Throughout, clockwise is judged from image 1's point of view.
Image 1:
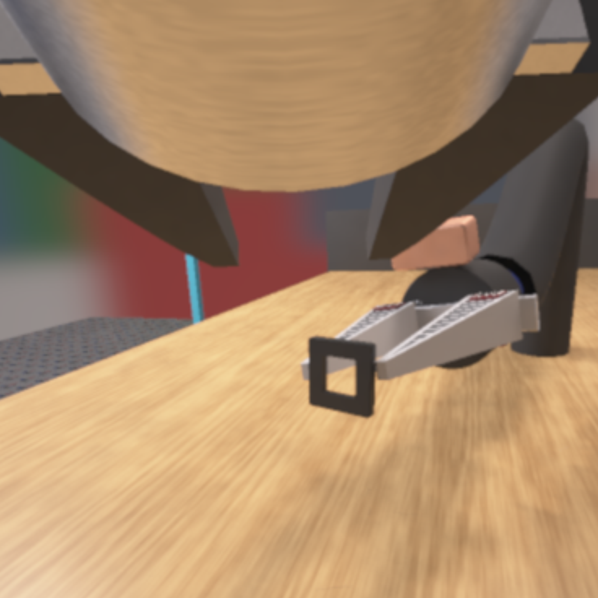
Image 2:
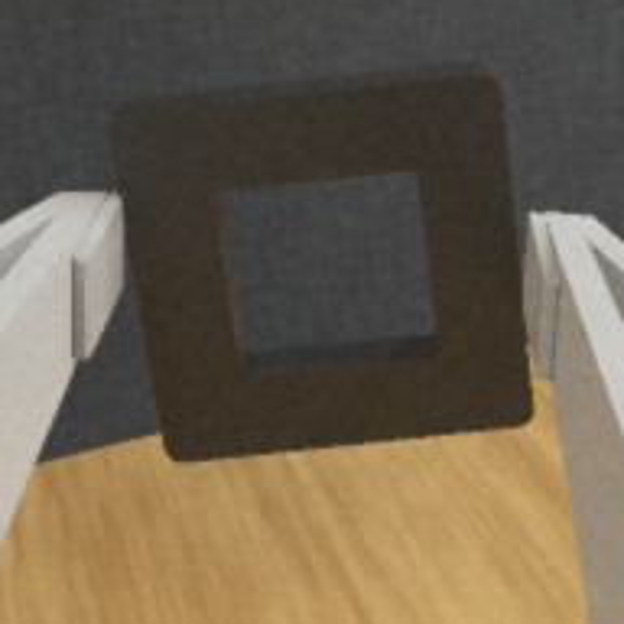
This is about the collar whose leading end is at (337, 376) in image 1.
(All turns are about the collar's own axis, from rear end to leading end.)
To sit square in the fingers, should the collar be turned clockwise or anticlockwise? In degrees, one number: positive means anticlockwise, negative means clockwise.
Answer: 9

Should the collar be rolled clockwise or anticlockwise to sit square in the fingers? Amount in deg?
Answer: 9 degrees anticlockwise
